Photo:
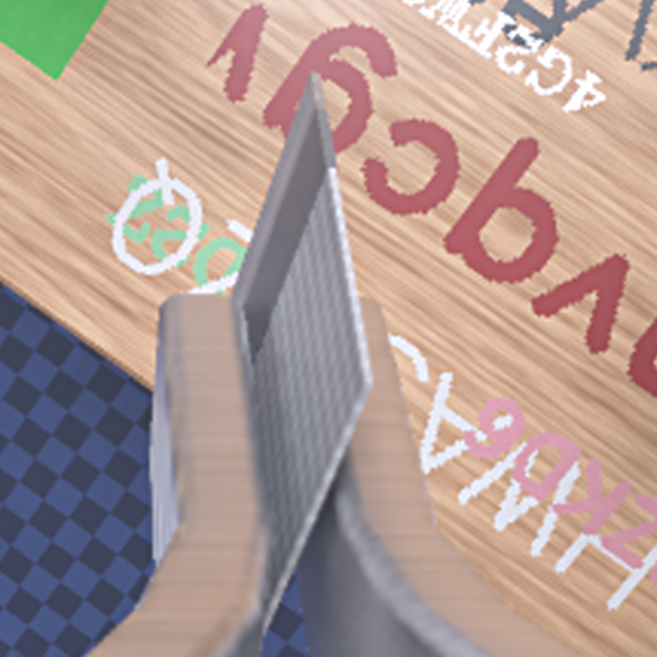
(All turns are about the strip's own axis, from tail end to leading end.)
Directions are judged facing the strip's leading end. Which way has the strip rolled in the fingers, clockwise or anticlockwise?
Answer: anticlockwise

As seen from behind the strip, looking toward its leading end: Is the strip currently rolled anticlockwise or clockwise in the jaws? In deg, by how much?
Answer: clockwise, 12.1°
